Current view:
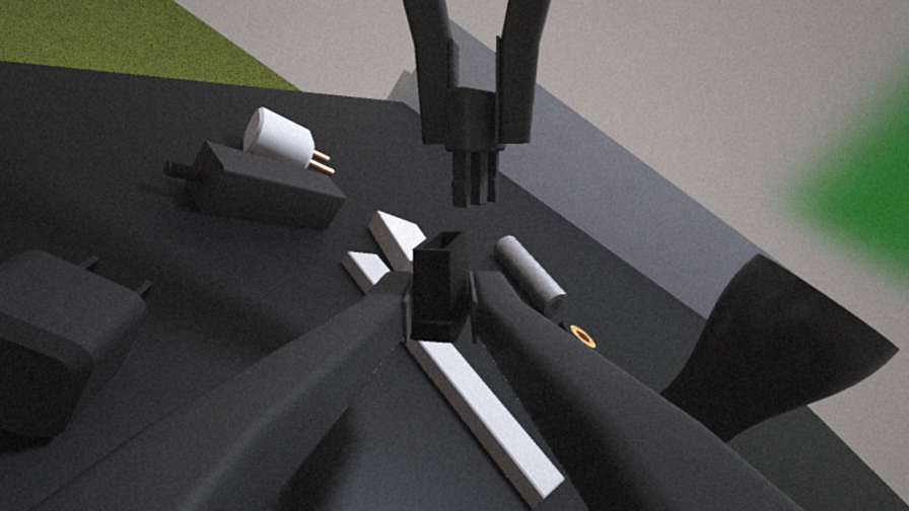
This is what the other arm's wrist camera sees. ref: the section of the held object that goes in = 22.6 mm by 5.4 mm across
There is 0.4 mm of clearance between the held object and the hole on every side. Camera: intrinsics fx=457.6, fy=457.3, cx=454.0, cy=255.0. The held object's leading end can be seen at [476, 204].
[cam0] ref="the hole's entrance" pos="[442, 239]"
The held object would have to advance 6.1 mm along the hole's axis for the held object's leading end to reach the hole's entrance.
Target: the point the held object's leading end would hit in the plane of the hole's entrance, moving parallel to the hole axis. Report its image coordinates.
[476, 222]

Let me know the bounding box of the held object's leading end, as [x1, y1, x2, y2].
[452, 200, 498, 208]

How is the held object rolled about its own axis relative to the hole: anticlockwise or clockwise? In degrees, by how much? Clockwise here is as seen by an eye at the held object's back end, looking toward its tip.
Clockwise, 23 degrees

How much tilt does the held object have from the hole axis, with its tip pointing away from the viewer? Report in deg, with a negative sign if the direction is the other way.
0

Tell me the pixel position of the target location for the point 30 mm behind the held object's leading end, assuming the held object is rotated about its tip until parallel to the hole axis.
[476, 109]

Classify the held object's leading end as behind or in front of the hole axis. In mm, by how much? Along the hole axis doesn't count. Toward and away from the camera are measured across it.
Behind, 28 mm

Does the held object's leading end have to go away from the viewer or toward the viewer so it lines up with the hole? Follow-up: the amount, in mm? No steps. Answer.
Toward, 28 mm

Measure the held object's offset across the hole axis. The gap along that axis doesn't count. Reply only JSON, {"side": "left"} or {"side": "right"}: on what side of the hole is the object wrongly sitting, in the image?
{"side": "right"}

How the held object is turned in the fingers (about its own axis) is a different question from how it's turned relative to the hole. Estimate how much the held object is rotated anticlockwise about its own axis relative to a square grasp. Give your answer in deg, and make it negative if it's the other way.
-23

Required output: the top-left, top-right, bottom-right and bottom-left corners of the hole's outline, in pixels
[420, 248], [441, 231], [461, 231], [444, 249]
